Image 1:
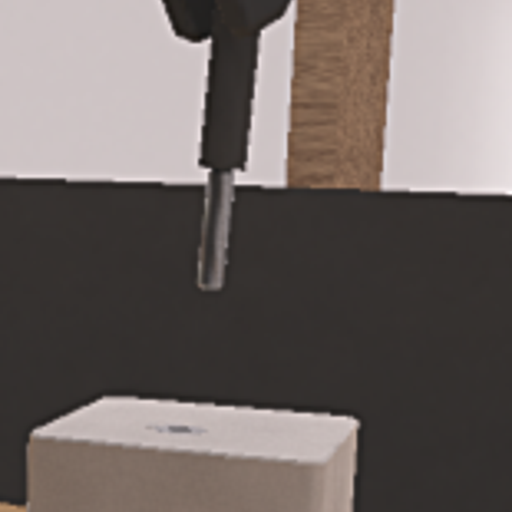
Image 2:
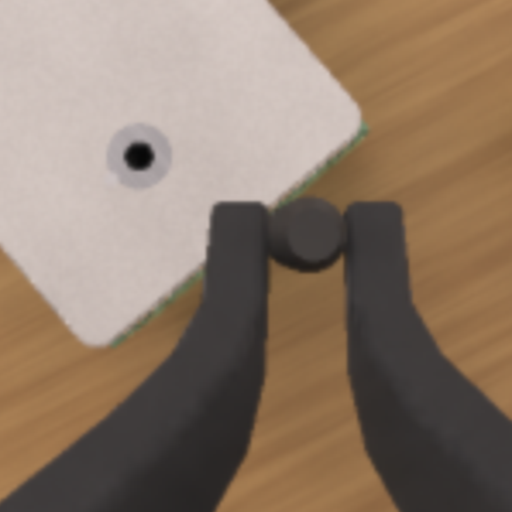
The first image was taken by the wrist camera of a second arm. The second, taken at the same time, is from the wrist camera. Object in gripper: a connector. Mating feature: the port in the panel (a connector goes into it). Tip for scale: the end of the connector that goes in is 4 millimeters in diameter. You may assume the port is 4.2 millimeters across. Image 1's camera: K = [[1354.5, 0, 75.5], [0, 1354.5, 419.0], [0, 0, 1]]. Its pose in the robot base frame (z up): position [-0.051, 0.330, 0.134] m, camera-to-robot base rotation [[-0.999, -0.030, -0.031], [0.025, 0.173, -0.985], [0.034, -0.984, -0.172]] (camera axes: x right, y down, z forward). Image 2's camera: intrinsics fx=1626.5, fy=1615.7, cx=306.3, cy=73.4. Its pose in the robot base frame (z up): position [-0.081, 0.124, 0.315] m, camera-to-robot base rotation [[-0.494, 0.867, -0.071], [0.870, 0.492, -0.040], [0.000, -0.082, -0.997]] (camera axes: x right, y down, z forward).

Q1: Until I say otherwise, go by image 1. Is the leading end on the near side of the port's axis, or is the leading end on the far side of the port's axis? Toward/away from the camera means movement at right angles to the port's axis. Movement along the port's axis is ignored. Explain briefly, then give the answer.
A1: Leading end at (209, 288), port at (179, 429)
Gap along the axis ≈ 26.3 mm
Pushed straight in, it lands at (200, 456)
Its miss has a component of 25.8 px to the near side
Scale that way ≈ 1.13 px/mm
Offset = 25.8 / 1.13 = 22.8 mm
Final answer: near side

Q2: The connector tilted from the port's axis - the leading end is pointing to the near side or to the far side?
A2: far side

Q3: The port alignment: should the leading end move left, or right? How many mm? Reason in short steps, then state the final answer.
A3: Leading end at (209, 288), port at (179, 429)
Gap along the axis ≈ 26.3 mm
Pushed straight in, it lands at (200, 456)
Its miss has a component of 22.5 px right
Scale that way ≈ 6.1 px/mm
Offset = 22.5 / 6.1 = 3.7 mm
Final answer: 3.7 mm left

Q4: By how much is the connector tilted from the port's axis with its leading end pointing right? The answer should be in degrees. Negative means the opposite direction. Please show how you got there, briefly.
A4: Leading end at (209, 288)
30 mm back along its center line: (230, 87)
If it were straight, that would be at (219, 86)
The difference has a component of 10.4 px right
At about 6.76 px/mm, that's 10.4 / 6.76 = 1.5 mm
Its back end leans asin(1.5 / 30) = 3° that way, so its leading end points left
Final answer: -3
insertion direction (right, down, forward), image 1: [-0.03, 0.98, 0.17]
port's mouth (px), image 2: (139, 156)
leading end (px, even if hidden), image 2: (287, 236)
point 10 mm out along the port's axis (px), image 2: (131, 153)
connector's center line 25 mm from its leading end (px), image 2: (297, 235)
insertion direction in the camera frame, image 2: [0.00, 0.08, 1.00]
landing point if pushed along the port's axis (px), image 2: (289, 233)
